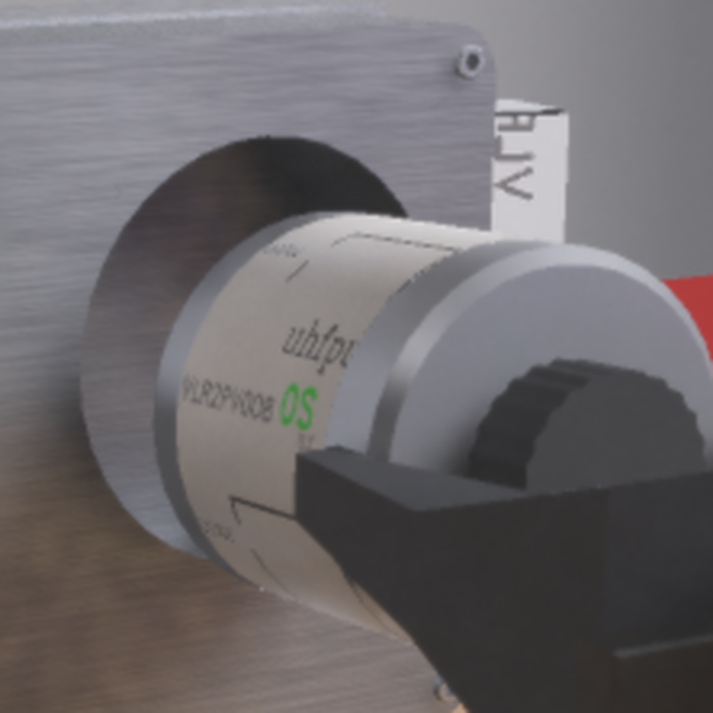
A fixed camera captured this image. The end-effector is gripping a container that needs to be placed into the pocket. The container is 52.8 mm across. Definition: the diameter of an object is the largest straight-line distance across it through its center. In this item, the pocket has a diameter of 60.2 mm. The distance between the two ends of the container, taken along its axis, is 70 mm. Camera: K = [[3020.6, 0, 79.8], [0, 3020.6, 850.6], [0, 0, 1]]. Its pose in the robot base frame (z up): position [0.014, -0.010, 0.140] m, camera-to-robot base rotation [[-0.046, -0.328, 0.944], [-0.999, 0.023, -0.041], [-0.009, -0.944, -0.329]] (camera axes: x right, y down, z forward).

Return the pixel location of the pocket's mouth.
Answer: [264, 353]
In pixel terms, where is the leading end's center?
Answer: [315, 404]
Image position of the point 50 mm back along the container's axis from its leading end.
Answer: [521, 457]
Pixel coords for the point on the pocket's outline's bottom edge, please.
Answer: [207, 559]
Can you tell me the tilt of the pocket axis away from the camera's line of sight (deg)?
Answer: 35 degrees
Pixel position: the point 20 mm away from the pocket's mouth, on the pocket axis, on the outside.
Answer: [345, 375]
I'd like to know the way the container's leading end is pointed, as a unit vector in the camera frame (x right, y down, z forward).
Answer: [-0.44, -0.26, 0.86]
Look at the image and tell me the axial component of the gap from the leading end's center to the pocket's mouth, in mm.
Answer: 13.2 mm
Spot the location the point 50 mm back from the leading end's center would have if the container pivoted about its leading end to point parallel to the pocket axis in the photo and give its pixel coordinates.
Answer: [542, 468]
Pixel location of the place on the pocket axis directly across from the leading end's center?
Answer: [316, 367]
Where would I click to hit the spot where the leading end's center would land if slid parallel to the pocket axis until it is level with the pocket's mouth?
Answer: [262, 390]
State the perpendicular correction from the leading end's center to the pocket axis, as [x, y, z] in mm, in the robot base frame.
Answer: [0.1, -0.1, 5.2]
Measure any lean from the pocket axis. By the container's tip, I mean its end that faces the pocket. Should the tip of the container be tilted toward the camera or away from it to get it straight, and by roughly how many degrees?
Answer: Toward the camera, 4°
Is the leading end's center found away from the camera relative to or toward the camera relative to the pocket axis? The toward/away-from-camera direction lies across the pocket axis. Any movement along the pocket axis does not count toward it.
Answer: Away
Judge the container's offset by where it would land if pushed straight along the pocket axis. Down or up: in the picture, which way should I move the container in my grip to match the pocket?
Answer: up
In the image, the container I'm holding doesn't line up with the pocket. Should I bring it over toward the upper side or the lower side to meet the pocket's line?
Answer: upper
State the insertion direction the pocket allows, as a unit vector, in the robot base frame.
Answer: [0.89, 0.46, 0.00]
